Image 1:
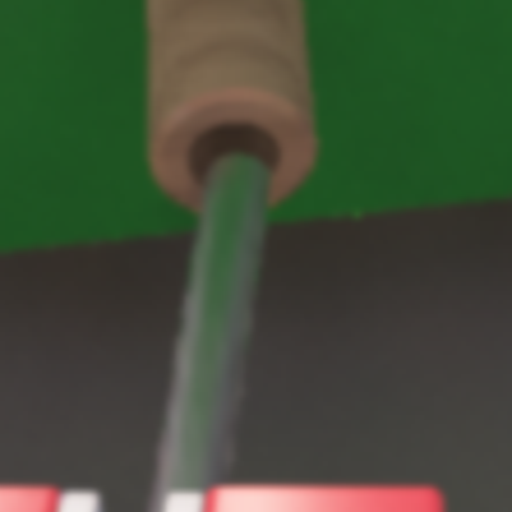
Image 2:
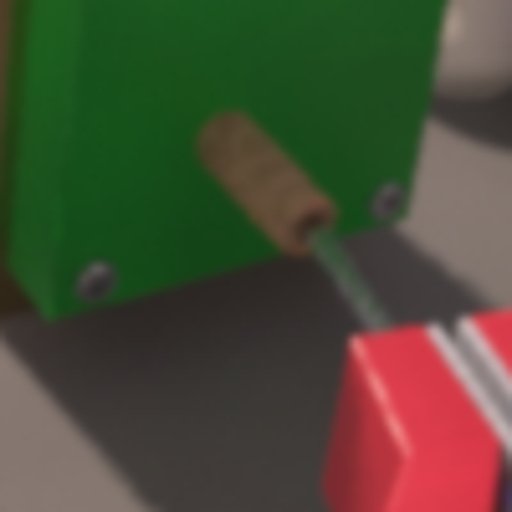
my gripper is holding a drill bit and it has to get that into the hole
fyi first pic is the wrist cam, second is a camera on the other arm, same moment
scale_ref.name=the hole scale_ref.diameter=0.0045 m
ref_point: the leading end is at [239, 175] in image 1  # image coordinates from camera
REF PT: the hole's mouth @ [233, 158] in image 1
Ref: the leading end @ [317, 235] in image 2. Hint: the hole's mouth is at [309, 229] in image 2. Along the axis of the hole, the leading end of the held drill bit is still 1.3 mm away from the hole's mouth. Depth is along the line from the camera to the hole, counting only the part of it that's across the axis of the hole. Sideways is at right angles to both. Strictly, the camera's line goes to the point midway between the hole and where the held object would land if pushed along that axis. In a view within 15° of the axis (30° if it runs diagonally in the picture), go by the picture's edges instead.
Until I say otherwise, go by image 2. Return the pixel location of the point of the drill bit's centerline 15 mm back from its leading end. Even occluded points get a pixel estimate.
[374, 320]

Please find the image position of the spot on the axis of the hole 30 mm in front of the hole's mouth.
[466, 395]

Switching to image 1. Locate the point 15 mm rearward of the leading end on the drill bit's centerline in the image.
[200, 424]

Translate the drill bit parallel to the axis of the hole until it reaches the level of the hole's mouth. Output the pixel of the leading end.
[238, 156]

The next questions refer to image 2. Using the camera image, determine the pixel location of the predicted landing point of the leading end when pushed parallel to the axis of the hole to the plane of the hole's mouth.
[311, 228]

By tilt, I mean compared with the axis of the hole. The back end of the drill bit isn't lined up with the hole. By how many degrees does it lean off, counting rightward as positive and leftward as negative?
-7.3°

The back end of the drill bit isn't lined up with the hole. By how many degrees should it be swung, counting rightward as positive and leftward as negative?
+7.3°

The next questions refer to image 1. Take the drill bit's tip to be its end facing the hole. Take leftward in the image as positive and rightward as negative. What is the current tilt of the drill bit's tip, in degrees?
-8.6°
